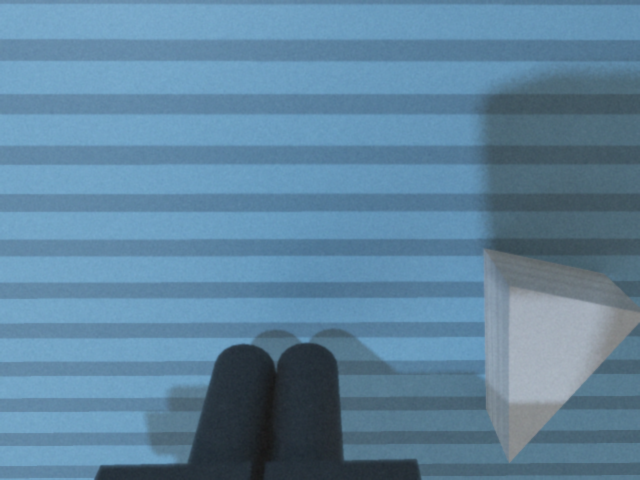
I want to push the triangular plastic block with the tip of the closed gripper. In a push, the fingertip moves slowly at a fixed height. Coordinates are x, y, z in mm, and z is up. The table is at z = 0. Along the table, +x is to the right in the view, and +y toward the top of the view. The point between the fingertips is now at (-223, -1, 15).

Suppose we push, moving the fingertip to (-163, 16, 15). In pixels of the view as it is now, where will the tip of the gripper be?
(551, 303)

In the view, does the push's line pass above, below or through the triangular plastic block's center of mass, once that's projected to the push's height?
Above it

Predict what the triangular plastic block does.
It slides, and turns clockwise by about 50° (seen from above).

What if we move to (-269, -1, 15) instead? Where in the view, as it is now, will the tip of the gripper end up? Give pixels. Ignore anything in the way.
(75, 373)

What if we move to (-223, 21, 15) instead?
(274, 283)
